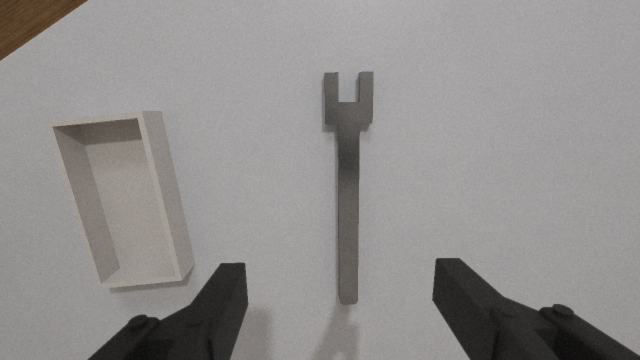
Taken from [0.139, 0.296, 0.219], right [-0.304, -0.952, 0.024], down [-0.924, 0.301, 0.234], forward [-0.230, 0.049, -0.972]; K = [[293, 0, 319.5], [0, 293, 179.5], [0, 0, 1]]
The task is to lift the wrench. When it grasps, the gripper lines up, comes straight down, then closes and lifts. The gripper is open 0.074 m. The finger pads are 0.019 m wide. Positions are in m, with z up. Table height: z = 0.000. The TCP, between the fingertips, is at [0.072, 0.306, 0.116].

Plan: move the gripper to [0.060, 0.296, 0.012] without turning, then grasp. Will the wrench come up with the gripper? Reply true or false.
false

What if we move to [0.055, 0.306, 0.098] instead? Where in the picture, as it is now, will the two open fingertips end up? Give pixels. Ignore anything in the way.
[268, 292] and [426, 288]

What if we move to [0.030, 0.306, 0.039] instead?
[293, 270] and [401, 268]

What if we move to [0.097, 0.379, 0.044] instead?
[147, 217] and [266, 215]

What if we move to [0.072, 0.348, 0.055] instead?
[203, 245] and [327, 243]
